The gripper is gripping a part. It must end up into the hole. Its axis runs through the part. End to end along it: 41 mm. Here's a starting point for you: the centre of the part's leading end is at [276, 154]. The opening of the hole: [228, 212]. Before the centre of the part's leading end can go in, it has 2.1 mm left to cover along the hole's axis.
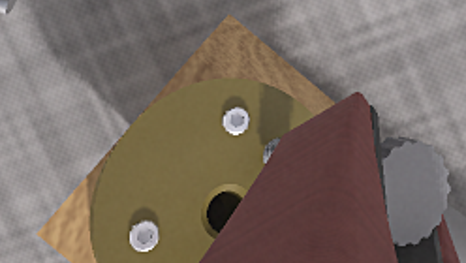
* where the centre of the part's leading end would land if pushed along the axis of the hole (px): [274, 155]
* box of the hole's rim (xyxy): [207, 190, 248, 233]
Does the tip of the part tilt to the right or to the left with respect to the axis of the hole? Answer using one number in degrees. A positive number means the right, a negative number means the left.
-17
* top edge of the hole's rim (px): [229, 190]
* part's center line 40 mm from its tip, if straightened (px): [338, 135]
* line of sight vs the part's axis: 30 degrees
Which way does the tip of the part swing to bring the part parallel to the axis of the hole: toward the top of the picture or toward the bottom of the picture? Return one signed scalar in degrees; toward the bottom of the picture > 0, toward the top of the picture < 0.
+10
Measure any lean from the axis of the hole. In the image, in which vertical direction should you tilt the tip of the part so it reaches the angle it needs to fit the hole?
Down
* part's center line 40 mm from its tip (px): [408, 191]
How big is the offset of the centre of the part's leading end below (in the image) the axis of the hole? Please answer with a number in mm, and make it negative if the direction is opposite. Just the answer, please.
-9.7
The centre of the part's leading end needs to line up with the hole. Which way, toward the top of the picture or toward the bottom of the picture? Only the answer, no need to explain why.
down
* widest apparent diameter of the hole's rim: 44 px
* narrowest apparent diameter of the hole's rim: 39 px
